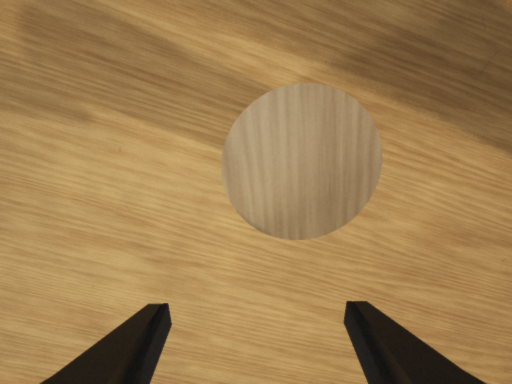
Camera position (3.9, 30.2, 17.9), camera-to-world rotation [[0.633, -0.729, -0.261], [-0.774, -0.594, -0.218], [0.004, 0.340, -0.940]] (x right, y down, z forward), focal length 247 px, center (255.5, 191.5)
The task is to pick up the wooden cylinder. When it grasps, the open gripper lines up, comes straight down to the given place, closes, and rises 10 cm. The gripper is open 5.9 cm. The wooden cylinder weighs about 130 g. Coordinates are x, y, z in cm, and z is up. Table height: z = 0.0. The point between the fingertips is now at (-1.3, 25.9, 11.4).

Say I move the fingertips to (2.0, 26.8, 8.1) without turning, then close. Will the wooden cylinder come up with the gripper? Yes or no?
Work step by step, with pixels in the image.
Open fingertips: (220, 193) and (360, 192)
Their height above the table: 8.1 cm
Way in: clear.
The fingers overlap it by 2.1 cm from their tips.
Width at the pads: 4.6 cm
Once gripped, the pads press on it about 15° from head-on.
Weight: about 130 g
Center of mass: (283, 144), 1.6 cm horizontally from the middle of where it's gripped
The pads can hold that.
Answer: Yes

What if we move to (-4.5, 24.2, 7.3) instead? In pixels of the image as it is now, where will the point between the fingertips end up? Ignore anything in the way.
(244, 302)

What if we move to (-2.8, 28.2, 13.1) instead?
(157, 356)

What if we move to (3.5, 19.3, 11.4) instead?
(492, 321)
